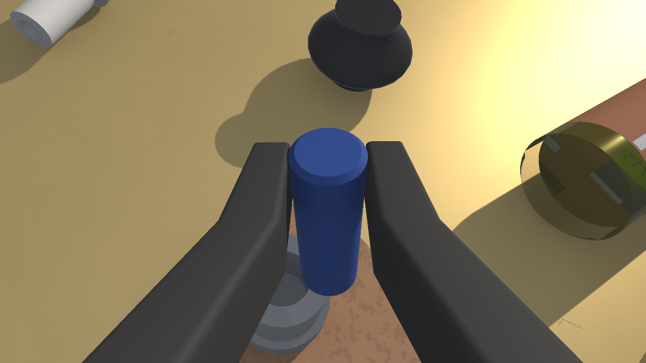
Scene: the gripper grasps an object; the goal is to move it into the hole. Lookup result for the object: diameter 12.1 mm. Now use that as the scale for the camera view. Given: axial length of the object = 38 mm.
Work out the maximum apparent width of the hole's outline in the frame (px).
57 px

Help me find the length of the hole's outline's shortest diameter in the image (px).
55 px

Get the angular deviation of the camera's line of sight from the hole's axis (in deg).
18°

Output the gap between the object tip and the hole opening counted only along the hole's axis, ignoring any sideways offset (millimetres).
8.4 mm

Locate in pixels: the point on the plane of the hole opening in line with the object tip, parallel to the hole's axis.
(324, 283)

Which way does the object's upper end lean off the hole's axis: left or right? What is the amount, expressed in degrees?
Left, 8°

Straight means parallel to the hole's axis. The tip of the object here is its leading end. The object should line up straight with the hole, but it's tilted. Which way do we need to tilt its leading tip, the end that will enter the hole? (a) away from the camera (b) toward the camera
a

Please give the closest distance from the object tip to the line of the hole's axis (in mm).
10.0 mm
